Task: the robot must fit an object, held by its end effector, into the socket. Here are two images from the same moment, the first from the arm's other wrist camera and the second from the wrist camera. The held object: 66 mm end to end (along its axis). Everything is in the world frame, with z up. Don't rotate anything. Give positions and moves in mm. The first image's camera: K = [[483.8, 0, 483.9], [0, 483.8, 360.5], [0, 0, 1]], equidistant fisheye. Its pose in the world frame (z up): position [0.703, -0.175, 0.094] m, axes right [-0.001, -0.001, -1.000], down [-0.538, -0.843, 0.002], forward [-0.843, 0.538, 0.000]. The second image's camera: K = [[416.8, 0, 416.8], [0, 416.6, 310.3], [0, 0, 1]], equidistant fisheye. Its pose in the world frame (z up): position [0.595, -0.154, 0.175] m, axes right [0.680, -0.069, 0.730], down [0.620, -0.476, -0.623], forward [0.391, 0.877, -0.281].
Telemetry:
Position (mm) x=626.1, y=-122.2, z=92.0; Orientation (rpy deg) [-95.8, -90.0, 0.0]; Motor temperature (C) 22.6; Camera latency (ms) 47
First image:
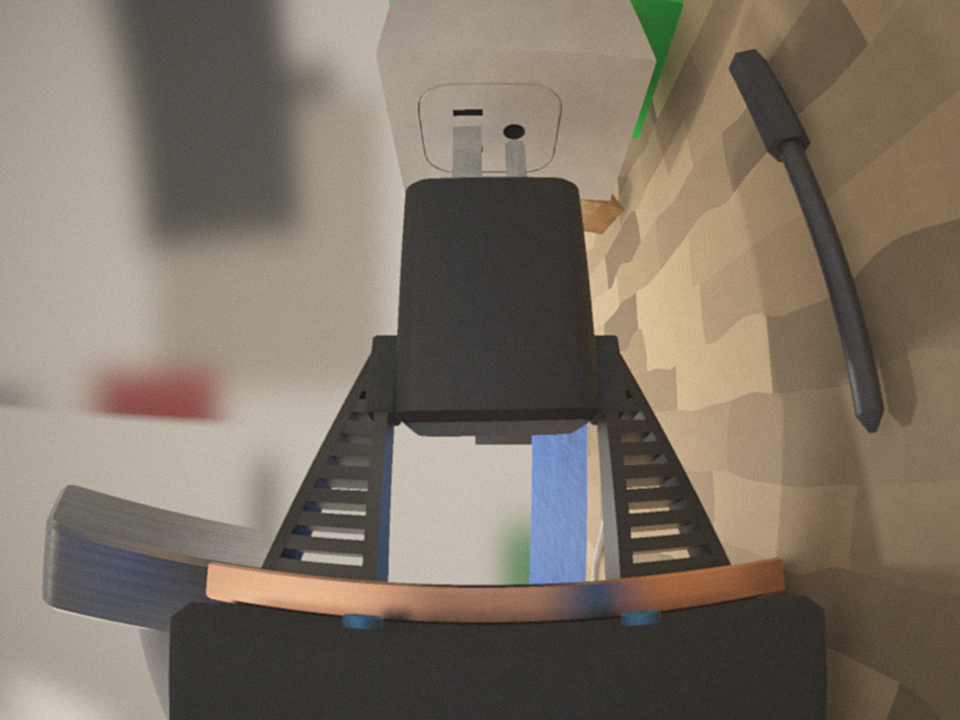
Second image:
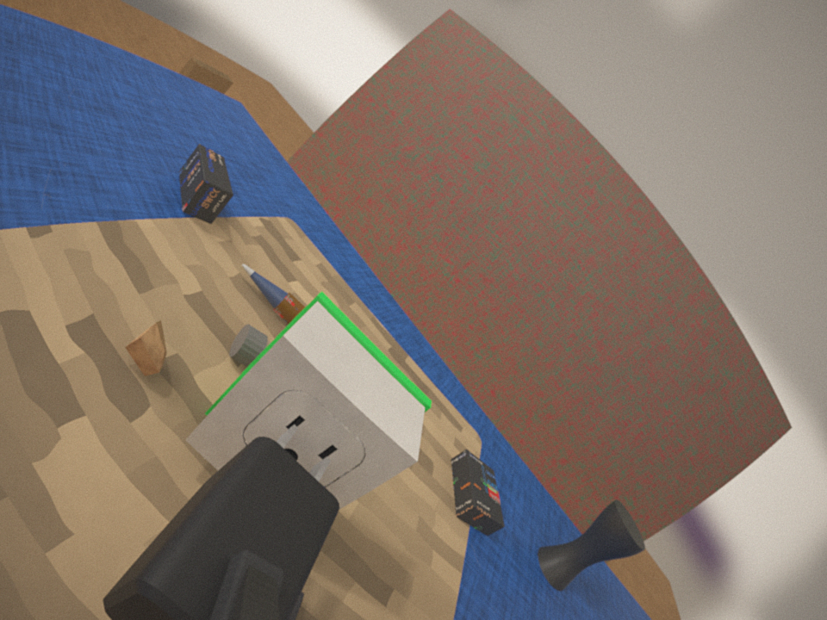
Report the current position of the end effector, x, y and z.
x=626.1, y=-122.2, z=92.0
